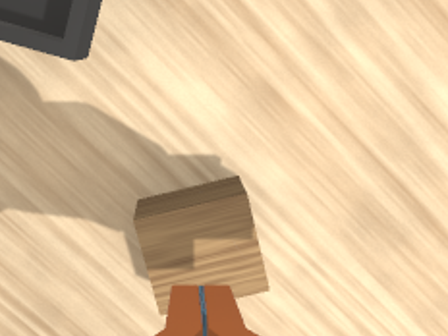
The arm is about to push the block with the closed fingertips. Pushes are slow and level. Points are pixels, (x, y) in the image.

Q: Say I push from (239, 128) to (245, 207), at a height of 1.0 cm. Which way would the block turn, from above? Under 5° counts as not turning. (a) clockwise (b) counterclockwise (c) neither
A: a

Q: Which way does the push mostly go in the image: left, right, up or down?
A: down
